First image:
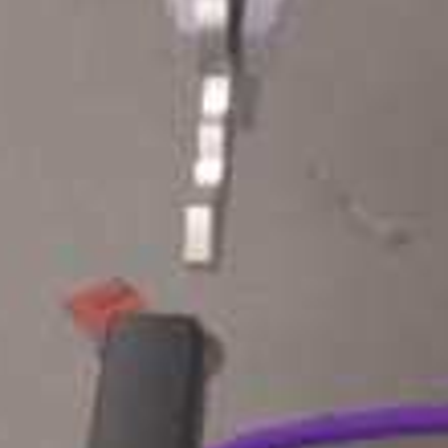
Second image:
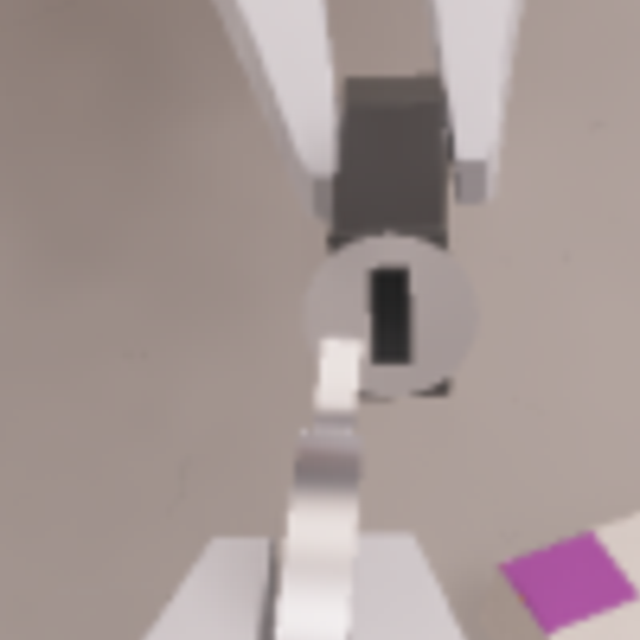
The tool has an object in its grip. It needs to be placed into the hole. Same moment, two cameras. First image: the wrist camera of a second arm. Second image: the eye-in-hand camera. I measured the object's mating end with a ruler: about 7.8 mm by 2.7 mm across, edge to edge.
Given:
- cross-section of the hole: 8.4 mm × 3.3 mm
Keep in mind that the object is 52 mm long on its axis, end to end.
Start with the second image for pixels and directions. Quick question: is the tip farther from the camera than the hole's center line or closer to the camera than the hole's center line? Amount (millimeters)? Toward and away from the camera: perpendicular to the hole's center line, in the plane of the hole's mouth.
1.9 mm closer
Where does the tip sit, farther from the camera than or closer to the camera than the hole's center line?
closer
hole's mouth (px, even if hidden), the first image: (159, 353)
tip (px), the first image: (199, 267)
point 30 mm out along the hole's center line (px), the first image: (186, 151)
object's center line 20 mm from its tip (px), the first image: (216, 138)
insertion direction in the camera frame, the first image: [-0.08, 0.71, -0.70]
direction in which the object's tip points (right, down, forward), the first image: [-0.10, 0.71, -0.70]
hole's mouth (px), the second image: (390, 316)
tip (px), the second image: (341, 351)
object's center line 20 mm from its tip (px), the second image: (327, 489)
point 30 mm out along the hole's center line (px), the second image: (384, 515)
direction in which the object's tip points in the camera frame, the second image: [0.00, -0.26, 0.97]
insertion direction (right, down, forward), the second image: [-0.01, -0.26, 0.97]
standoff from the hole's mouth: 10.2 mm
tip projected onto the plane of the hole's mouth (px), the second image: (346, 292)
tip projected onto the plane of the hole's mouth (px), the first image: (190, 342)
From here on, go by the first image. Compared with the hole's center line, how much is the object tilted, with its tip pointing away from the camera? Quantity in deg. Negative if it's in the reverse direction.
0
